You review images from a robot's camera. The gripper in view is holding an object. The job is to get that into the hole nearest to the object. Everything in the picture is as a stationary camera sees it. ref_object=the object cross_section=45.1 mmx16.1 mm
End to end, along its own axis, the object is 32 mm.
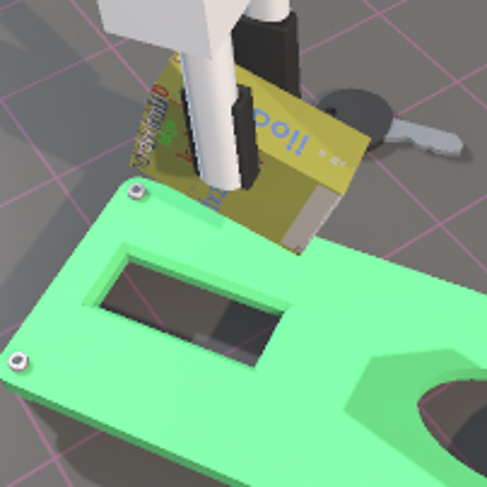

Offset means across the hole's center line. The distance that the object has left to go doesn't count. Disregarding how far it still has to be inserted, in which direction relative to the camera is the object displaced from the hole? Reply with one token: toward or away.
away
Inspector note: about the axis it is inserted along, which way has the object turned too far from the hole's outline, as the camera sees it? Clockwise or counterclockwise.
counterclockwise
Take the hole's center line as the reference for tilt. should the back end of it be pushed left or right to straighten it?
left
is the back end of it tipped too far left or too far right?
right
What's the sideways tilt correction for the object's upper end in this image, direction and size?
Left, 16°
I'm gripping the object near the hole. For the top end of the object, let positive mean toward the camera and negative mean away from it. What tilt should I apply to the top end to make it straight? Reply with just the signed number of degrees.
-15
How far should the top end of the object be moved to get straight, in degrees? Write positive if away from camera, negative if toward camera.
+15°
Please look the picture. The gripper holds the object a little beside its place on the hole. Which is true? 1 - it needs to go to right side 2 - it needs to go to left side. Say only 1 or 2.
2
